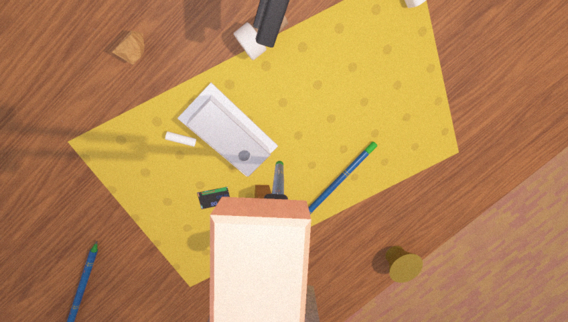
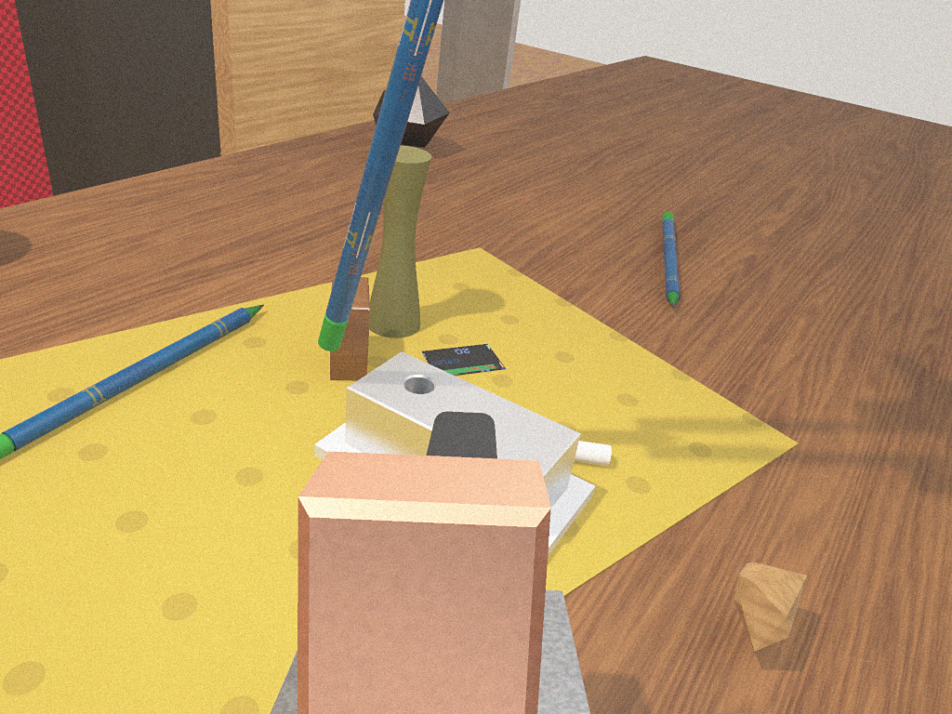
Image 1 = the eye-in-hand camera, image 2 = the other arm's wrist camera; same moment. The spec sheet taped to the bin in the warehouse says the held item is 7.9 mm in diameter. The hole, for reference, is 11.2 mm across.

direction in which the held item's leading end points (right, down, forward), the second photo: [-0.33, 0.70, 0.63]
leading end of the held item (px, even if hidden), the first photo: (279,164)
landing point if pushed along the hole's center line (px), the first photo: (277,158)
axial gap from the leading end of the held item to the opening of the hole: 14.9 mm
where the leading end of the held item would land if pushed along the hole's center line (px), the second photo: (328,380)
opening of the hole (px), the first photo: (244,156)
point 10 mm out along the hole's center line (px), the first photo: (244,159)
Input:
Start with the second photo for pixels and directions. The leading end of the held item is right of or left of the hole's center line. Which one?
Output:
left
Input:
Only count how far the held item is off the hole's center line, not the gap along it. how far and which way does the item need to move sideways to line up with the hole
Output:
33.1 mm right
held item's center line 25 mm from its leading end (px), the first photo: (279,170)
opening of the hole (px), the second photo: (419,384)
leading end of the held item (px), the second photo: (328,345)
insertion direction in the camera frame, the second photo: [-0.12, 0.84, 0.54]
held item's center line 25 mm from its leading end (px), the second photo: (343,291)
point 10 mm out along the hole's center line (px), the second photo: (421,361)
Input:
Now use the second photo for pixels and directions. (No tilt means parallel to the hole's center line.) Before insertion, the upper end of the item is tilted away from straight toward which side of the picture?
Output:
Right
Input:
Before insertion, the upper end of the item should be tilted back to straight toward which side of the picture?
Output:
Left
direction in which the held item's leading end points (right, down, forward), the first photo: [0.01, -0.18, 0.98]
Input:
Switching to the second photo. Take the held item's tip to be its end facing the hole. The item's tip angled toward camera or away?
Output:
away
